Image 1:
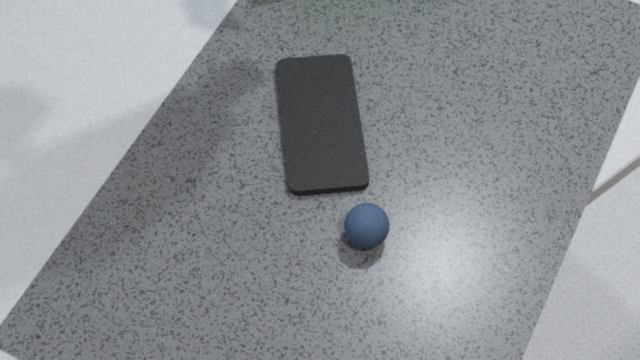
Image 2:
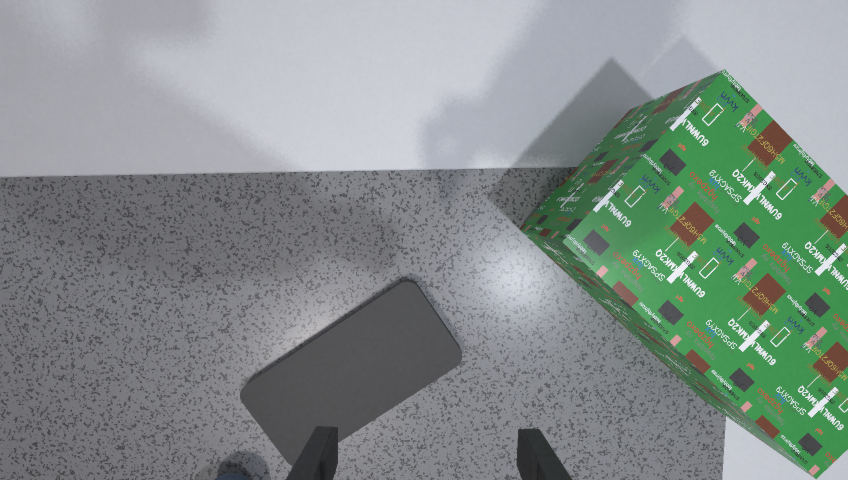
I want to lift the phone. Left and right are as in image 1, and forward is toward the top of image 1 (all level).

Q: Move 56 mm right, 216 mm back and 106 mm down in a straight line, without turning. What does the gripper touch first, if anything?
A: Nothing
